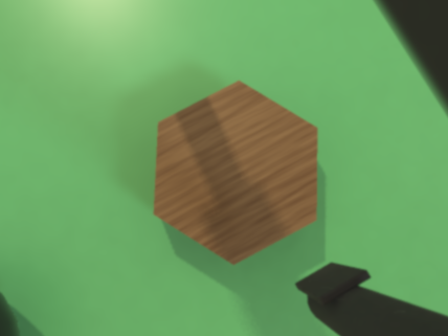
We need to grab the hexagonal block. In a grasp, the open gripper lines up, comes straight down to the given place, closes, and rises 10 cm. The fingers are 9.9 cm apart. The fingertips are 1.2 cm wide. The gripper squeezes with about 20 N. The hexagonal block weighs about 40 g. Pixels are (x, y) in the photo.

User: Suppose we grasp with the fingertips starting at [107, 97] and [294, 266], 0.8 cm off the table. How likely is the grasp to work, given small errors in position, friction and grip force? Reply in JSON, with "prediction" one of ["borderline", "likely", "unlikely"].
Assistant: {"prediction": "borderline"}
